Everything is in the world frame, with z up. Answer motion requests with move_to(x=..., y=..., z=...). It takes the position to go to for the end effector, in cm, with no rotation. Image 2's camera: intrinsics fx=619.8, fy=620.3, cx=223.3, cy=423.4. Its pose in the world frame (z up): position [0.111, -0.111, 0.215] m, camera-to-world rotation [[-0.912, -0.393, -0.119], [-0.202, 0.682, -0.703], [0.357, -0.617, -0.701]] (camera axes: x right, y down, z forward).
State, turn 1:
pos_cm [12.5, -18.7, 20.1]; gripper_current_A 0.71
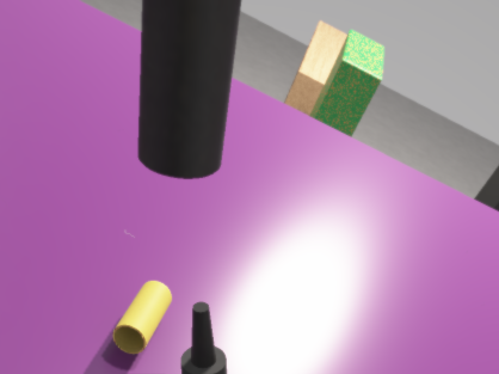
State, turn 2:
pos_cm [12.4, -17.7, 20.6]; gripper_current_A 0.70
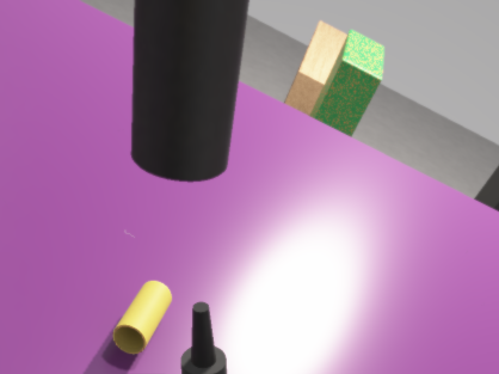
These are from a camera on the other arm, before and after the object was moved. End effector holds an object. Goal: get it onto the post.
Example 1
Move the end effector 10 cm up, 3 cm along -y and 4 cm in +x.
move_to(x=16.4, y=-20.7, z=30.6)
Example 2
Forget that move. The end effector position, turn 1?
[12.5, -18.7, 20.1]
